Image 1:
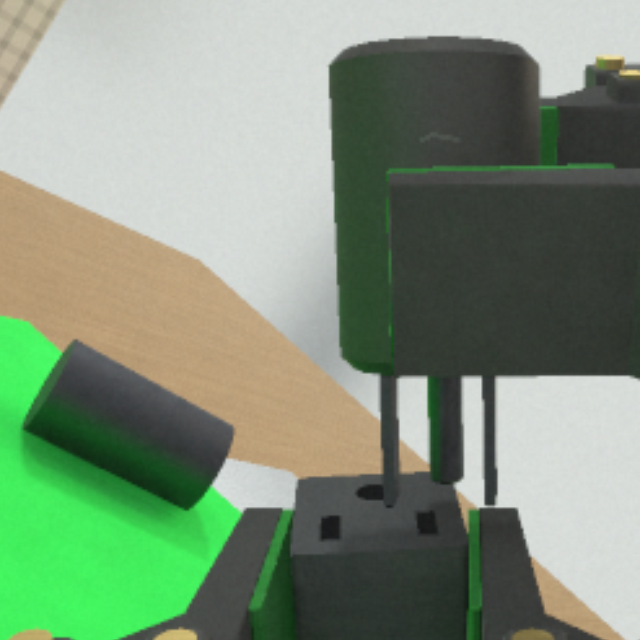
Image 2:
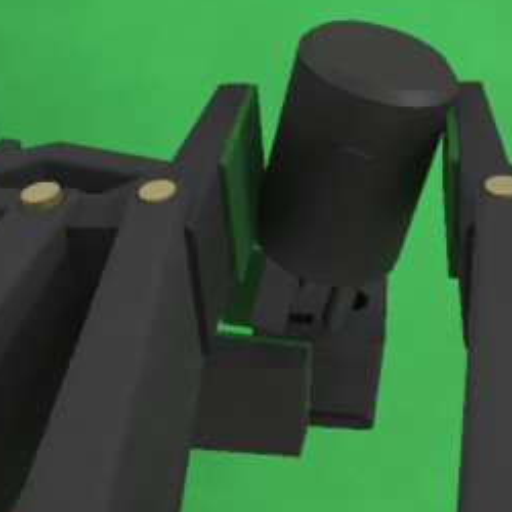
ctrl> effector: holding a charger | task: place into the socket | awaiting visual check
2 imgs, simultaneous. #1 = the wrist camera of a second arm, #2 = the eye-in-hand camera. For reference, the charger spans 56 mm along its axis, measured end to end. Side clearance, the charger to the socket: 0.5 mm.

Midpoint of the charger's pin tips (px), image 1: (444, 491)
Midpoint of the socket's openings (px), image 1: (377, 509)
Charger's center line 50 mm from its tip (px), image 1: (434, 101)
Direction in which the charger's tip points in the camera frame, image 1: [0.02, 0.98, 0.19]
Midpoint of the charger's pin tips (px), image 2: (303, 313)
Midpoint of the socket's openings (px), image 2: (324, 297)
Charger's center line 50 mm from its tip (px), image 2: (373, 83)
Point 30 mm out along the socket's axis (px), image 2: (336, 169)
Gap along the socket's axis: 3.7 mm
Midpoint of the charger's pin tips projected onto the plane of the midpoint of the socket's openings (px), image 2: (302, 328)
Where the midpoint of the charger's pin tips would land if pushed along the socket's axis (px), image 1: (444, 516)
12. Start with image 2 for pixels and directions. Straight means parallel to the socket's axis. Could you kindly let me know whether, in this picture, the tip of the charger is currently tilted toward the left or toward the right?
The tip is tilted toward the left.
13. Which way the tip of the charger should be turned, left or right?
It should be turned to the right.
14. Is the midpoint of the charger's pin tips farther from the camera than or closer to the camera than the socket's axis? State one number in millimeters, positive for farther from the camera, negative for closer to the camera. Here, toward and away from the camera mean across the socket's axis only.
-8.7
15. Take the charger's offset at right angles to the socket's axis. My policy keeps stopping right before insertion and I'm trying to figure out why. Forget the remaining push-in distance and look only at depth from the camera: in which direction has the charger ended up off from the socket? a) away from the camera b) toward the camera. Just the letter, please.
b
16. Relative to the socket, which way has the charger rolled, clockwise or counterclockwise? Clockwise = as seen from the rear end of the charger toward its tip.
Clockwise
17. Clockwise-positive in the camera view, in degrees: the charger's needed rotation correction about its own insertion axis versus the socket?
-9°
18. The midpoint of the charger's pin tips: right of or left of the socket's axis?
Left
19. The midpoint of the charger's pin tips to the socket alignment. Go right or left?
Right
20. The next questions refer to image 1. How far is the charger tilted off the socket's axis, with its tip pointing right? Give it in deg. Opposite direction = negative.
0
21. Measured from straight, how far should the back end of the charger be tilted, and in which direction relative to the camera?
9°, toward the camera
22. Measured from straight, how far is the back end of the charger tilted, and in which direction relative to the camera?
9°, away from the camera
